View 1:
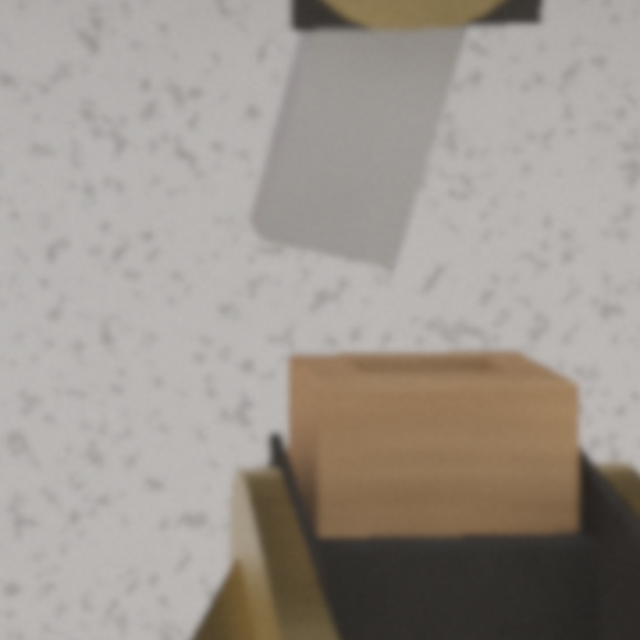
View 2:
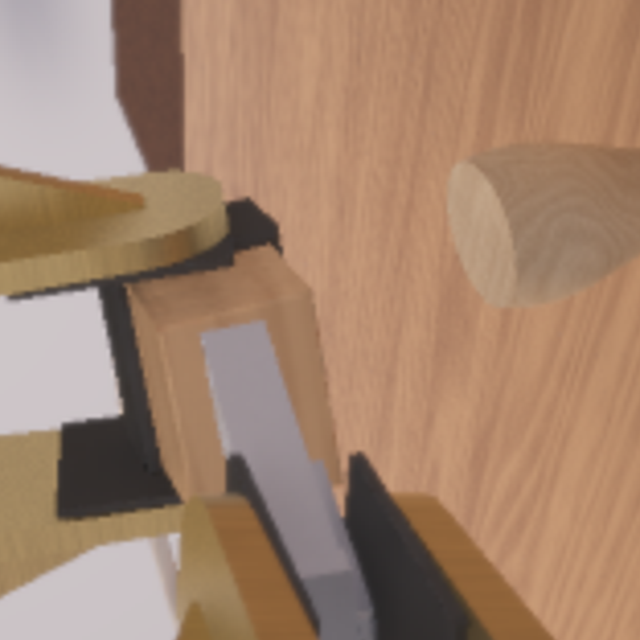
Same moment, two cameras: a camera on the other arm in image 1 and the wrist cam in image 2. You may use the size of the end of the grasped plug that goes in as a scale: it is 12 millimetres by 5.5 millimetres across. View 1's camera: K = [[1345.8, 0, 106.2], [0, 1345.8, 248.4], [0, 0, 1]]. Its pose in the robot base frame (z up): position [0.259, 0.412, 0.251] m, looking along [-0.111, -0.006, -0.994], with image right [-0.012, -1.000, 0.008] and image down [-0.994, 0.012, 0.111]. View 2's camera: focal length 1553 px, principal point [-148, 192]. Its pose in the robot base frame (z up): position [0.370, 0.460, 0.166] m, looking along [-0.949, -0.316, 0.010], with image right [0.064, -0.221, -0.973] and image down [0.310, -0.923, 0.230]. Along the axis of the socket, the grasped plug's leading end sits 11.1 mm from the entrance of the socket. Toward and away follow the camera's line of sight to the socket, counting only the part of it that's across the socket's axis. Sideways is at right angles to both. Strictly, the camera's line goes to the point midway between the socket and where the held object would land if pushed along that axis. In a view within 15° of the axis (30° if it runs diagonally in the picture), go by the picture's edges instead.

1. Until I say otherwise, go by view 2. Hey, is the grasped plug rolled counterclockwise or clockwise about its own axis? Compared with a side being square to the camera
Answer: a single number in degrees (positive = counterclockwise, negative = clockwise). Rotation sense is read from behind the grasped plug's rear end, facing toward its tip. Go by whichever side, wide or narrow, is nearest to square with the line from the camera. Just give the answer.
-4.9
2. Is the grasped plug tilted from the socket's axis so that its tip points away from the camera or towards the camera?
towards
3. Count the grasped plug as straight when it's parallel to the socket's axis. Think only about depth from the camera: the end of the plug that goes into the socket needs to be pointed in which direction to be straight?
Away from the camera
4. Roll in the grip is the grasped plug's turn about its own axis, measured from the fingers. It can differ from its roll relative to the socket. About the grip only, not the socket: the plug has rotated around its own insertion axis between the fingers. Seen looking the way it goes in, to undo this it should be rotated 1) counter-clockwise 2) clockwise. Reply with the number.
2
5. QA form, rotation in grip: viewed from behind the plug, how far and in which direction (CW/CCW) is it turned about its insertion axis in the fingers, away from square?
13.9° CCW
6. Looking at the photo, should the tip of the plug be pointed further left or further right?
It should be pointed further left.
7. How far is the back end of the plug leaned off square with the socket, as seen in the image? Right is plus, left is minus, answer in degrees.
-13.3°
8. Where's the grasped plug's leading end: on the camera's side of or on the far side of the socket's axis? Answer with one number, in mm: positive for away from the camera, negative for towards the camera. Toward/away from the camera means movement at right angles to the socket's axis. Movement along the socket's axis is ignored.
-10.5
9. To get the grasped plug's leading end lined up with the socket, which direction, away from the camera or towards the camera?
away
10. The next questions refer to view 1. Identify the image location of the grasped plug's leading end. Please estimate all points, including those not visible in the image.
[320, 247]
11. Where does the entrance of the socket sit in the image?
[425, 366]
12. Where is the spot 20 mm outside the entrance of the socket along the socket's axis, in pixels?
[428, 139]
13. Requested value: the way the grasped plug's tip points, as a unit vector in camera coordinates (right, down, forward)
[-0.23, 0.94, 0.24]
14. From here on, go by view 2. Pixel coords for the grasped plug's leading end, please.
[239, 375]
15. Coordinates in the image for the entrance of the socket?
[253, 410]
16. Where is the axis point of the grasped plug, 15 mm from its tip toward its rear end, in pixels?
[275, 496]
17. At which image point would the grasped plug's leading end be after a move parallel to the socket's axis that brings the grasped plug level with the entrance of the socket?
[203, 327]
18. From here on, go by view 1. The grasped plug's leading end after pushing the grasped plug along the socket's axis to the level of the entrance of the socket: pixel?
[319, 375]
